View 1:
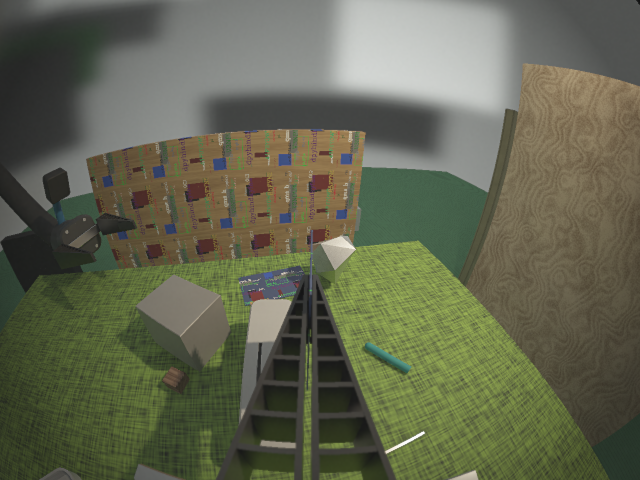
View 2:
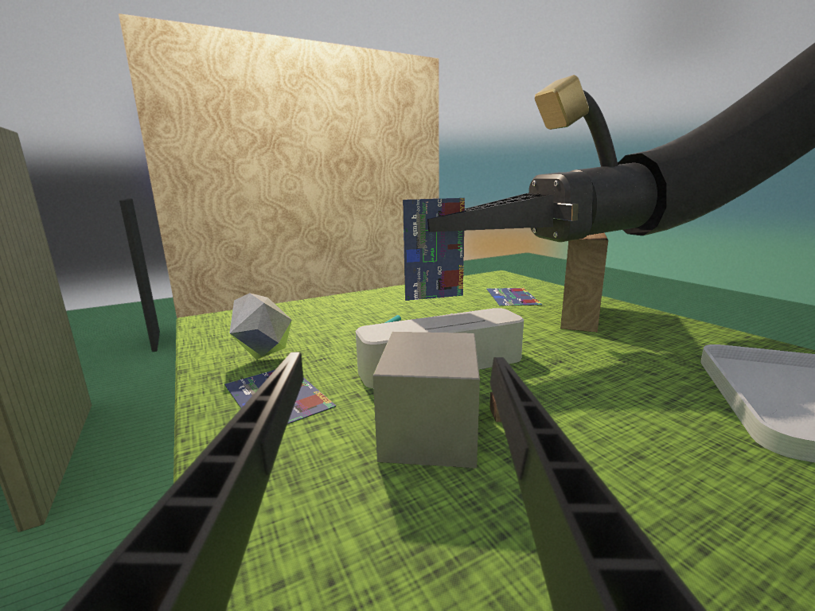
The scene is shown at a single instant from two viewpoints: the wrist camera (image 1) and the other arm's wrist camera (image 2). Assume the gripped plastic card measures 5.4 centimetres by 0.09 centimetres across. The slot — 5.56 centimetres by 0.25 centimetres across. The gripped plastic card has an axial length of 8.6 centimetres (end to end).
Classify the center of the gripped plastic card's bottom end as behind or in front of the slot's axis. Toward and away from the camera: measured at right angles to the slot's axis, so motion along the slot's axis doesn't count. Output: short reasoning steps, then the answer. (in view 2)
View 2: leading end at (434, 298), slot at (456, 324)
View 1: leading end at (307, 356), slot at (258, 371)
Let g be the gap along the axis, d the offset away from view 2's camera, and s the offset to the right in view 2
s ≈ -18.9 mm
In view 2 it looks 23.3 mm out along the axis: 0.94 g + 0.33 d + 0.01 s = 23.3
In view 1 it looks 36.1 mm across the axis (right is positive): 0.76 d - 0.65 s = 36.1
Solving: g = 14.0 mm, d = 31.3 mm
=> behind
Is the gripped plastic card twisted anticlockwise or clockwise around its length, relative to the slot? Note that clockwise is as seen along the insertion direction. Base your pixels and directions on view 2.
clockwise
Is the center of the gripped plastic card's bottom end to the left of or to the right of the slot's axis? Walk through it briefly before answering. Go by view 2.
Leading end at (434, 298), slot at (456, 324)
Gap along the axis ≈ 13.8 mm
Pushed straight in, it lands at (434, 312)
Its miss has a component of 21.9 px to the left
Scale that way ≈ 1.16 px/mm
Offset = 21.9 / 1.16 = 18.9 mm
=> left
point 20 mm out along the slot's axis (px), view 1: (254, 357)
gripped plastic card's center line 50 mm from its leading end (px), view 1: (309, 308)
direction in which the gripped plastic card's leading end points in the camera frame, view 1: [-0.04, 0.85, 0.52]
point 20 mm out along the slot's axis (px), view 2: (456, 301)
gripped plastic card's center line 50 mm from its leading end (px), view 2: (434, 242)
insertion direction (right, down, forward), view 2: [0.02, 0.96, 0.29]
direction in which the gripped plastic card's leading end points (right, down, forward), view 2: [0.02, 0.96, 0.29]
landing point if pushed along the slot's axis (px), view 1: (307, 366)
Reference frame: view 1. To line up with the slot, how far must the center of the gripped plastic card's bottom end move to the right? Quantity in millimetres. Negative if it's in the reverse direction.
-36.6
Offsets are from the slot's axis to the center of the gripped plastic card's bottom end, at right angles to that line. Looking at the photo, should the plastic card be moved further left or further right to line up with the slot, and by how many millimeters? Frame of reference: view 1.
Further left, 36.6 mm
